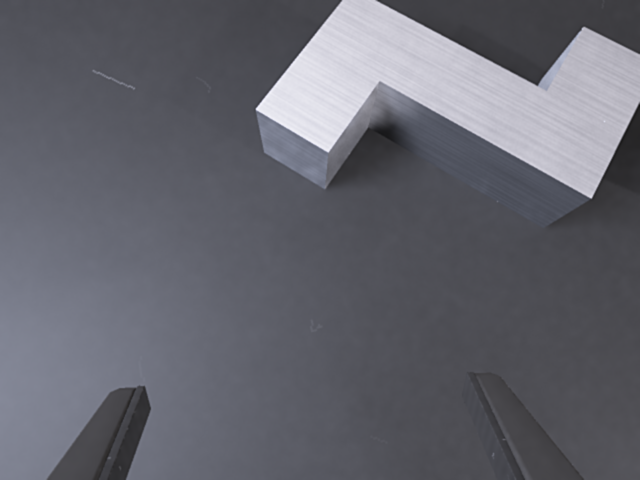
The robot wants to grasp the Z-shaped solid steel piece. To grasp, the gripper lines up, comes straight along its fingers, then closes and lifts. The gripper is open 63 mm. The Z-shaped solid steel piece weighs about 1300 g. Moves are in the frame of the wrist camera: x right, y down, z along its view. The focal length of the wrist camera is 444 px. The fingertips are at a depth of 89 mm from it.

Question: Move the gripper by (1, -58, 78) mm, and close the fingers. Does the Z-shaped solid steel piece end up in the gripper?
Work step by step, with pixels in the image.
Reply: Open fingertips: (231, 166) and (398, 163)
Their height above the table: 13 mm
Way in: clear.
The fingers overlap it by 9 mm from their tips.
They meet a corner or a slope.
That's too steep for friction to hold.
Answer: No

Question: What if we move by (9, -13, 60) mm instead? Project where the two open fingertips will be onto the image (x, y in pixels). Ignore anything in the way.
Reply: (246, 293) and (433, 287)

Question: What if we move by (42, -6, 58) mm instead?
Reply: (343, 316) and (532, 309)
